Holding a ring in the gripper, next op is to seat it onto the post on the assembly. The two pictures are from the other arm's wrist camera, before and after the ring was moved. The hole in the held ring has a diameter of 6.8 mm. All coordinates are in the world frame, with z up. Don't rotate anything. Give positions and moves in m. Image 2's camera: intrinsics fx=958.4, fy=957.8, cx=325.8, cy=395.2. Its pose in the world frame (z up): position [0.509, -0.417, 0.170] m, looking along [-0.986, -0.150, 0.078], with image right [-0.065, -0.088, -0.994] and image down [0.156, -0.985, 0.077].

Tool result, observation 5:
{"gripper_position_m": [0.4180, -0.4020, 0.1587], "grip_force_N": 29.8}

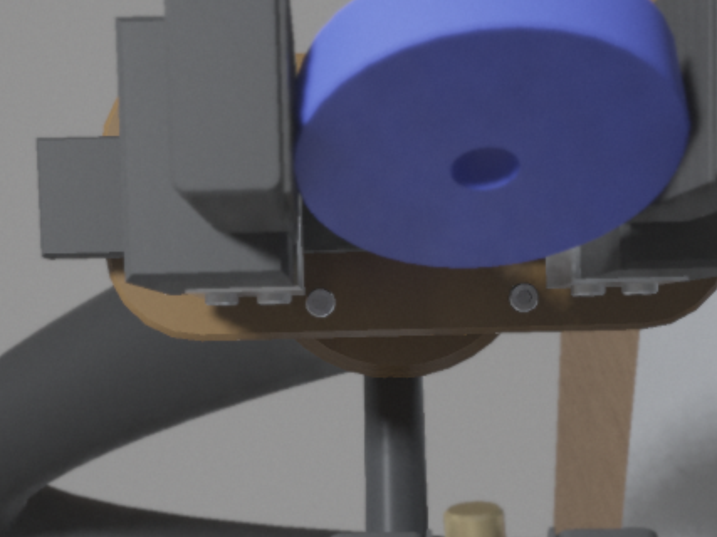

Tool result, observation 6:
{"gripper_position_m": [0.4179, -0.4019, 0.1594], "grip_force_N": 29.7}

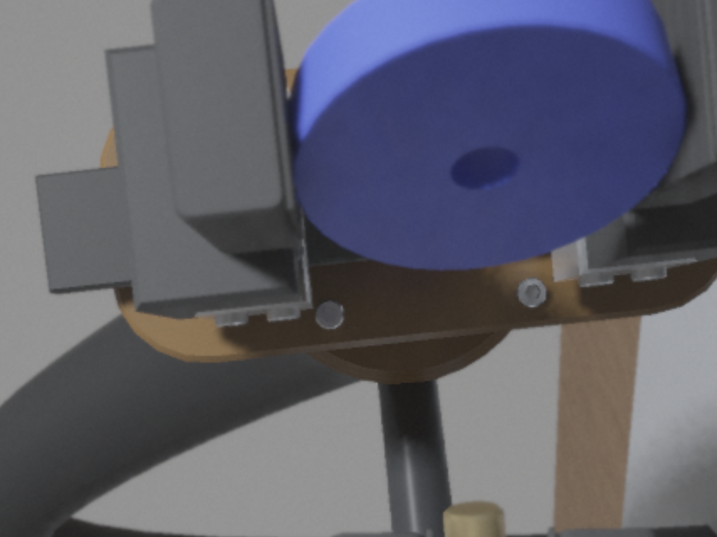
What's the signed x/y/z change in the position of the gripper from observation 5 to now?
[-0.0001, 0.0001, 0.0007]
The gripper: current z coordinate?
0.1594
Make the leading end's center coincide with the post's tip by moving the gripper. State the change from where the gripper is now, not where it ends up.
[-0.0009, -0.0347, 0.0033]
